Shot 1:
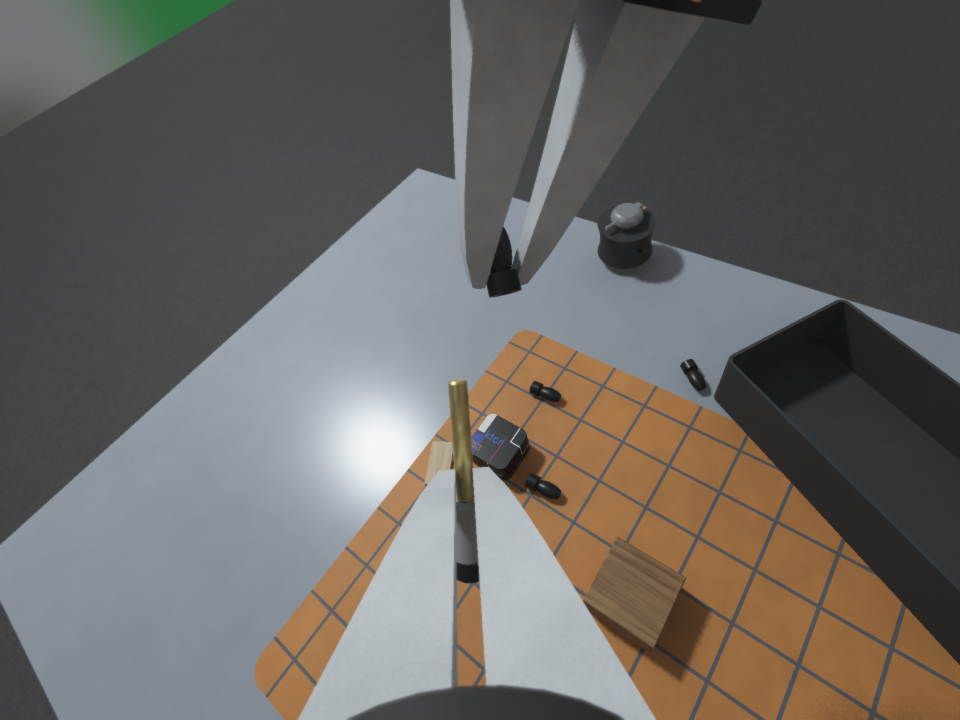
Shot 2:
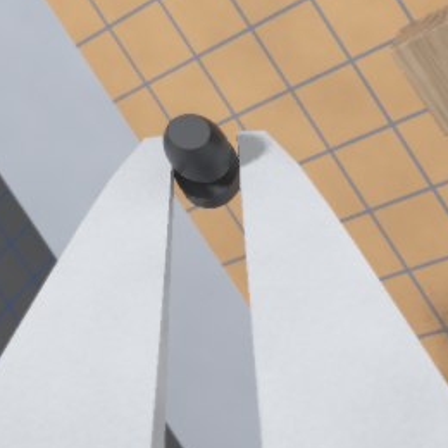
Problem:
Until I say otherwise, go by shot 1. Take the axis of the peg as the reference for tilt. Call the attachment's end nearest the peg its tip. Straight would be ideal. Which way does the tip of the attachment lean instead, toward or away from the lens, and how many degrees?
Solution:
Toward the lens, 6.2°

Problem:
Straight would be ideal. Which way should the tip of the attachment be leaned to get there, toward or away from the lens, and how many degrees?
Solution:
Away from the lens, 6.2°

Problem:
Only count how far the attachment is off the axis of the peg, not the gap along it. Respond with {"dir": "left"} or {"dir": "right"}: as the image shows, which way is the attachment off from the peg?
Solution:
{"dir": "right"}

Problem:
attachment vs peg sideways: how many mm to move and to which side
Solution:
19.5 mm, left

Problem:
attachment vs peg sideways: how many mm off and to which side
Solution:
19.5 mm, right

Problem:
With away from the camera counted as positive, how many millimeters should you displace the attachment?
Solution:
-28.5 mm

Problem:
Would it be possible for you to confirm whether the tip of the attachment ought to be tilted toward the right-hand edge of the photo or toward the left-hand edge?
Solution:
It ought to be tilted toward the left-hand edge.
